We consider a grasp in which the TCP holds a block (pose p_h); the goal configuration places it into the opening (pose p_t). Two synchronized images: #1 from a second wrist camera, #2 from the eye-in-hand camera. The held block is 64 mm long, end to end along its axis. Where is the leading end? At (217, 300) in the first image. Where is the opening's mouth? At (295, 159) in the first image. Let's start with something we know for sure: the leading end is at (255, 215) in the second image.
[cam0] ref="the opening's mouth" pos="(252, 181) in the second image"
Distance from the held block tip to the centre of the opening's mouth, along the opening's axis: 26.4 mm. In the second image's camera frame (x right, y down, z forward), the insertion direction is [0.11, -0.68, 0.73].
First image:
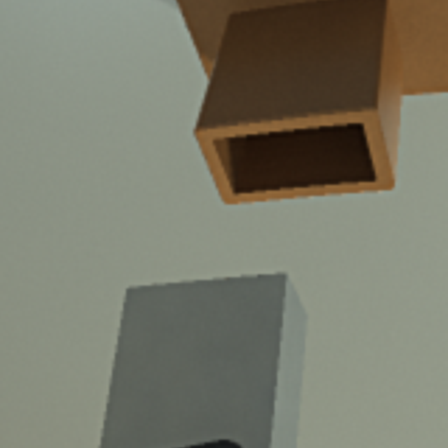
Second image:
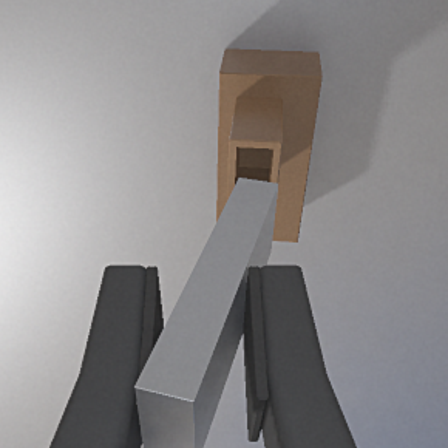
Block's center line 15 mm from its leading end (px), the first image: (203, 416)
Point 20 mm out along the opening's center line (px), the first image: (275, 265)
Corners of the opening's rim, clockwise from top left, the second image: (236, 147), (273, 148), (267, 212), (233, 210)
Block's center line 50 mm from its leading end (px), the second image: (192, 368)
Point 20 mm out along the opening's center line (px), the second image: (249, 220)
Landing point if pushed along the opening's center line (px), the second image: (259, 162)
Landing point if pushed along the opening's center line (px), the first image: (250, 155)
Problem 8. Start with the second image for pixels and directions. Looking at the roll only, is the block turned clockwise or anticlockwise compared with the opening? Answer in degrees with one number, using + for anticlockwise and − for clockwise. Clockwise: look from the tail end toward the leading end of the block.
0.0
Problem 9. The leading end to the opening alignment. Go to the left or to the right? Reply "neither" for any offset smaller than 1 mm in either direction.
Left
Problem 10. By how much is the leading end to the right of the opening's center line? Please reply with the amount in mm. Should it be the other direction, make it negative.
1.5
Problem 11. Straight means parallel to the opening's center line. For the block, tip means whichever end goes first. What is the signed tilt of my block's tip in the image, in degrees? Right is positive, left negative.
10.6°
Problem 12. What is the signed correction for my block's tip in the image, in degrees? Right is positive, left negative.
-10.6°
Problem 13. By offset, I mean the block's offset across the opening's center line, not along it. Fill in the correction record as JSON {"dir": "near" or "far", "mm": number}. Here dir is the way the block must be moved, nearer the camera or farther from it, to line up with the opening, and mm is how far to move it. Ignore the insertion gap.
{"dir": "far", "mm": 5.8}
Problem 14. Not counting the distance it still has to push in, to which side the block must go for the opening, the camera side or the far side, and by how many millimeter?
To the far side, 5.8 mm.
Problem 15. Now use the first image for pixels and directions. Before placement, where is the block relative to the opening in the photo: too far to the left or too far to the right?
It's too far to the left.
